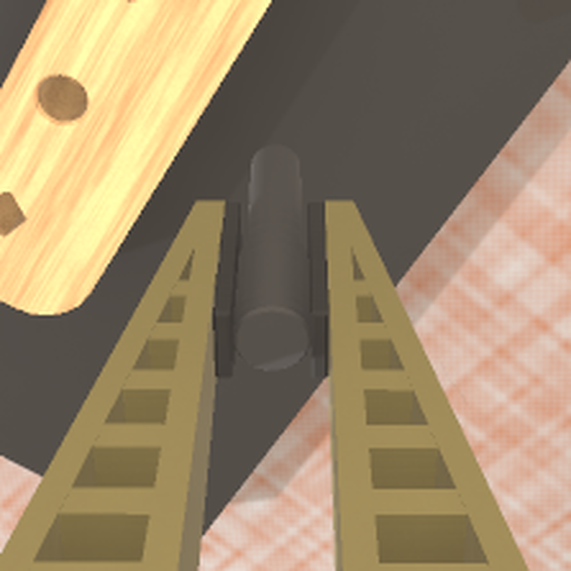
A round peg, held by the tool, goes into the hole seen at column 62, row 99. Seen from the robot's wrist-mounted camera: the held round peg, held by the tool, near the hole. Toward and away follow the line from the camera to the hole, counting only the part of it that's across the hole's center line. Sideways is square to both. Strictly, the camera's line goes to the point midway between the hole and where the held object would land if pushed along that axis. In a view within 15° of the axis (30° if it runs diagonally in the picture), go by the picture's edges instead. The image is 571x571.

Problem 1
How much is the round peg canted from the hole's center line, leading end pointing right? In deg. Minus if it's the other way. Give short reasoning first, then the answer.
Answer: Leading end at [275, 166]
30 mm back along its center line: [273, 263]
If it were straight, that would be at [253, 258]
The difference has a component of 20.5 px right
At about 6.55 px/mm, that's 20.5 / 6.55 = 3.1 mm
Its back end leans asin(3.1 / 30) = 6° that way, so its leading end points left
Final answer: -6

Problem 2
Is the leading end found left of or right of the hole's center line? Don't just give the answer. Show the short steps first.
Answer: Leading end at [275, 166], hole at [62, 99]
Gap along the axis ≈ 12.7 mm
Pushed straight in, it lands at [283, 134]
Its miss has a component of 215.2 px right
Scale that way ≈ 5.34 px/mm
Offset = 215.2 / 5.34 = 40.3 mm
Final answer: Right

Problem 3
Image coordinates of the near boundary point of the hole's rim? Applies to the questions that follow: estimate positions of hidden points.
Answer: [70, 78]

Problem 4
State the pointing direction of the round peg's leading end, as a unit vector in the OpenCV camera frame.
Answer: [0.00, -0.42, 0.91]

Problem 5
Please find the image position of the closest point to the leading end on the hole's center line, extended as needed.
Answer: [41, 129]
